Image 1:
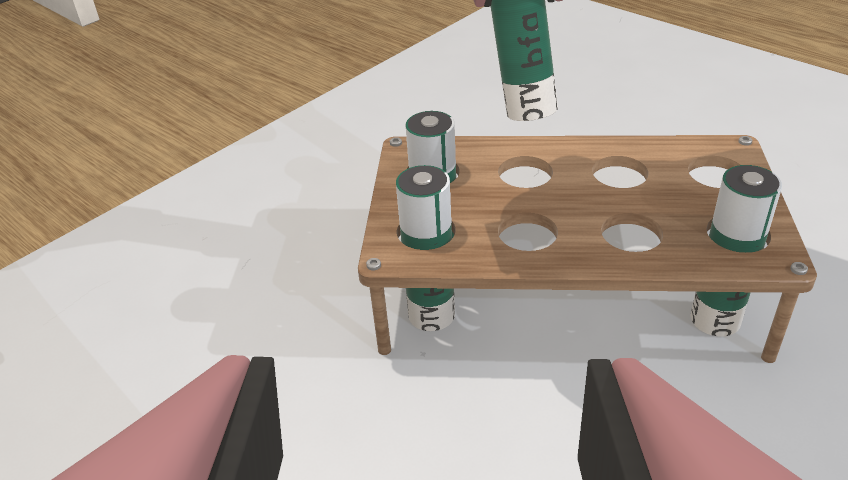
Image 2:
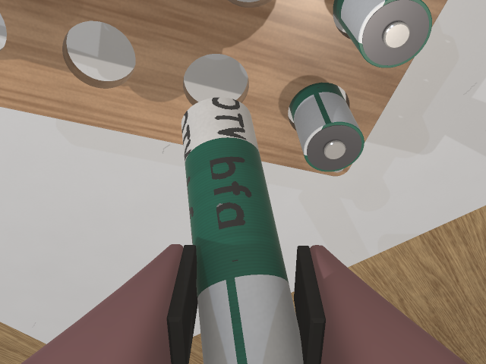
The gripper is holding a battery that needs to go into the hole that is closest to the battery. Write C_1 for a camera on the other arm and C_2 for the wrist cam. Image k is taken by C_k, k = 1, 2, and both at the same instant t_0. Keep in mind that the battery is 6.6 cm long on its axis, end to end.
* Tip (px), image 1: [532, 112]
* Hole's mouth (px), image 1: [525, 171]
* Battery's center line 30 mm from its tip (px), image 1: [521, 29]
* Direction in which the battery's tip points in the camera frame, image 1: [0.19, 0.88, 0.44]
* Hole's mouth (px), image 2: [216, 85]
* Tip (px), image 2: [216, 122]
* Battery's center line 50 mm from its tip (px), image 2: [246, 310]
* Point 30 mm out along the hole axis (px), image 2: [218, 138]
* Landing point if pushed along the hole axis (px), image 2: [214, 73]
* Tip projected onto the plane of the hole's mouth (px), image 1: [529, 177]

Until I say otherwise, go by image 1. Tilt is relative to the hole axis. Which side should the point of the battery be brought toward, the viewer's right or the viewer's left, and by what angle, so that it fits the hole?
The viewer's left, 9°

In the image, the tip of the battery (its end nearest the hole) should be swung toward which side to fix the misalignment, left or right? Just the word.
left

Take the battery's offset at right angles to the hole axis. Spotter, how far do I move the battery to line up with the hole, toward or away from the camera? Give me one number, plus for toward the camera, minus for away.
-4 mm

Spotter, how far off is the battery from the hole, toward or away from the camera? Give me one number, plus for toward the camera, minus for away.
+4 mm

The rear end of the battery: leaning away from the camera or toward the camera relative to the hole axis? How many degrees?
Away, 12°

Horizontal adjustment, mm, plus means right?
-2 mm

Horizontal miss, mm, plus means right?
2 mm

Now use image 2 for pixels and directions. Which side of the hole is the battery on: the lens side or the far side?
the lens side

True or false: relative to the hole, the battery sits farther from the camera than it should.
False
